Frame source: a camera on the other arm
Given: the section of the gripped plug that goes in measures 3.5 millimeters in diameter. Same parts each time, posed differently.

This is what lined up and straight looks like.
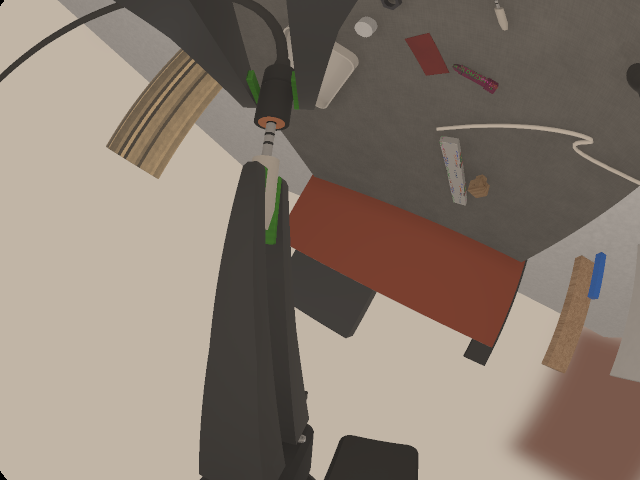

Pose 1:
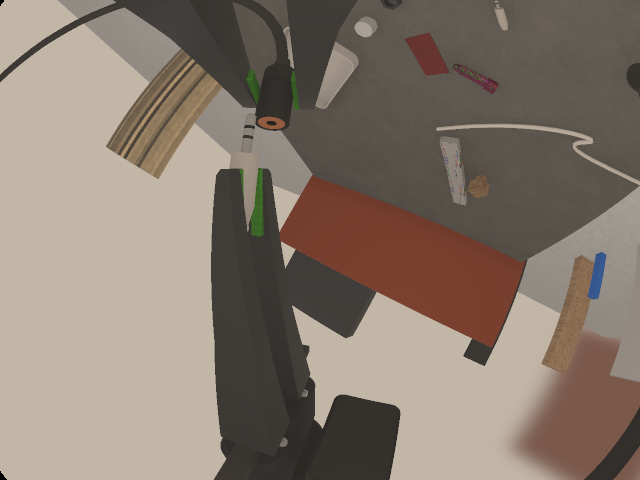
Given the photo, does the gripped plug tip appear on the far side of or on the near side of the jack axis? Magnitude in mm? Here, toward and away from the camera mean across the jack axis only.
near side, 5.1 mm

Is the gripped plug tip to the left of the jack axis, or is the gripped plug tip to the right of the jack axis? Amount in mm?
left, 7.3 mm
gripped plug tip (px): [251, 114]
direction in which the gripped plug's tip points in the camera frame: [0.11, -0.98, -0.14]

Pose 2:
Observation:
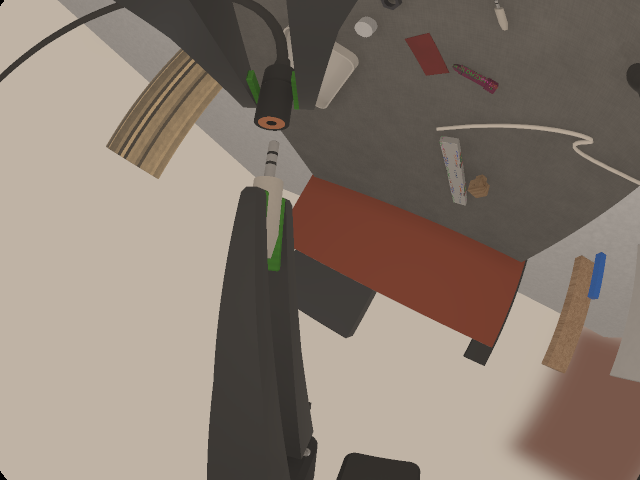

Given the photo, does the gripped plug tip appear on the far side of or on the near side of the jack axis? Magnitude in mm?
near side, 3.8 mm

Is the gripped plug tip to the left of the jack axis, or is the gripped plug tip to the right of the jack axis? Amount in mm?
right, 2.0 mm
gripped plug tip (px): [274, 142]
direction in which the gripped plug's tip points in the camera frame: [0.06, -0.99, 0.13]

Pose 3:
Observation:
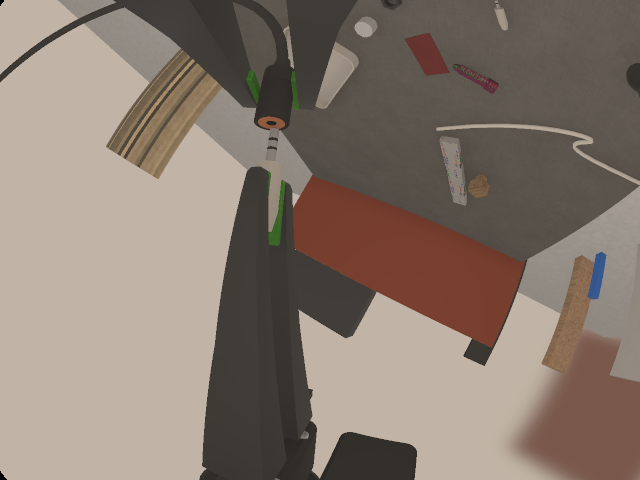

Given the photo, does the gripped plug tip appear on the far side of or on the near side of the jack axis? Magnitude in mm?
far side, 3.4 mm

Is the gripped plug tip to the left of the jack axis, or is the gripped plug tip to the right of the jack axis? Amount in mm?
right, 1.6 mm
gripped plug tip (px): [274, 128]
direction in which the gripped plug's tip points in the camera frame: [0.08, -1.00, 0.01]

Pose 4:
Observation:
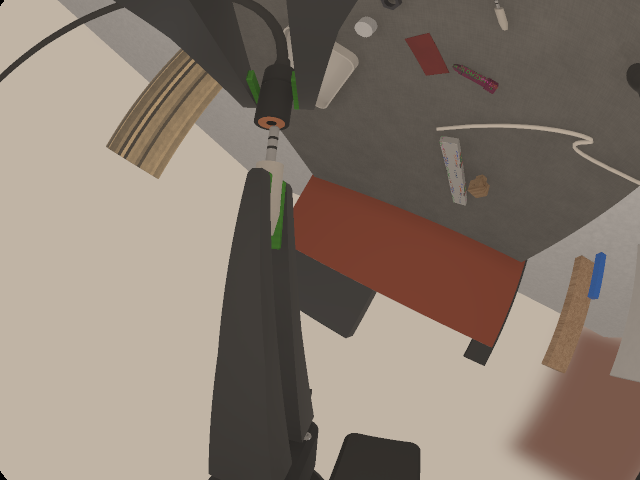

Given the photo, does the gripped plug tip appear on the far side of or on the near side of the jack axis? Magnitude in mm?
near side, 0.8 mm

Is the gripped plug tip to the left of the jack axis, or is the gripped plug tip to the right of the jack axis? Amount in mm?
right, 1.4 mm
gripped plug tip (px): [274, 127]
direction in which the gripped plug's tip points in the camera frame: [0.07, -1.00, 0.00]

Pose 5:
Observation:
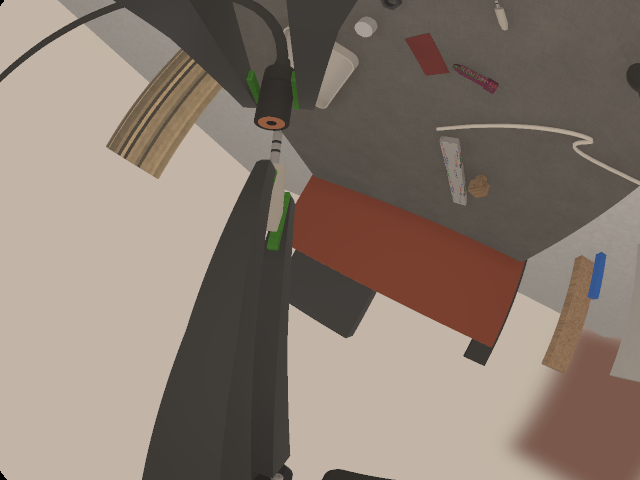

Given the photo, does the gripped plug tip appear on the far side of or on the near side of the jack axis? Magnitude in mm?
far side, 6.3 mm

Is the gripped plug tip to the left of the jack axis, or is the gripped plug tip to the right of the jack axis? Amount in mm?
right, 2.9 mm
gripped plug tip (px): [278, 131]
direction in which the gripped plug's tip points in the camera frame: [0.07, -1.00, -0.01]

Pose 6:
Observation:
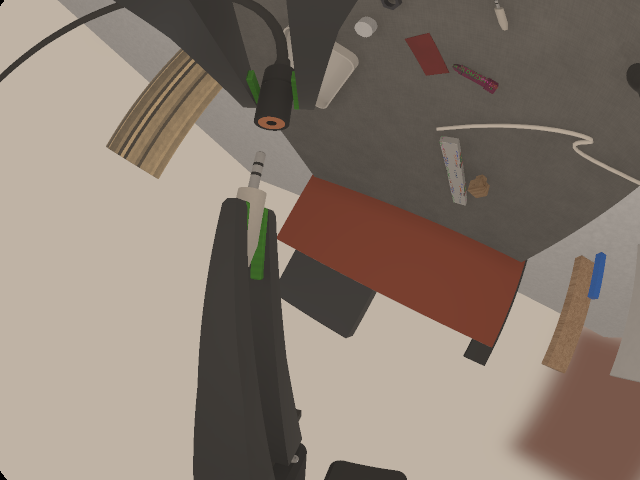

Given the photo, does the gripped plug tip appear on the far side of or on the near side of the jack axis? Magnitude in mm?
near side, 1.0 mm

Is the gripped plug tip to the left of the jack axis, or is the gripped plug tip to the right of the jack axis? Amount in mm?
left, 1.9 mm
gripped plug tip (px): [261, 152]
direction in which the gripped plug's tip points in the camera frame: [0.13, -0.98, 0.13]
